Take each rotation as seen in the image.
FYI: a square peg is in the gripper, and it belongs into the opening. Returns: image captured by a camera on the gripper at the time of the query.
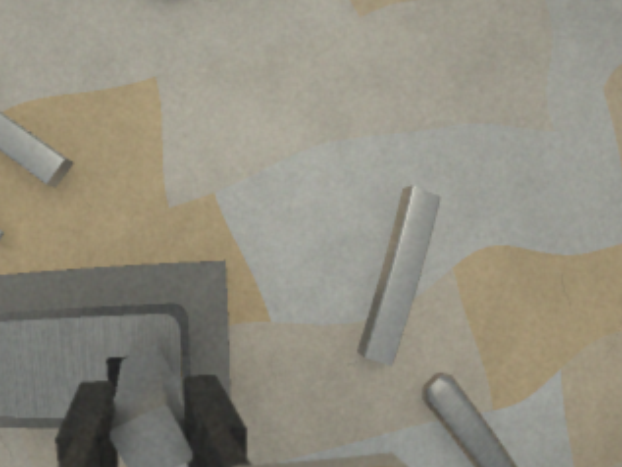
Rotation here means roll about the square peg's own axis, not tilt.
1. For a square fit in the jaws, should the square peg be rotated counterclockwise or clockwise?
clockwise
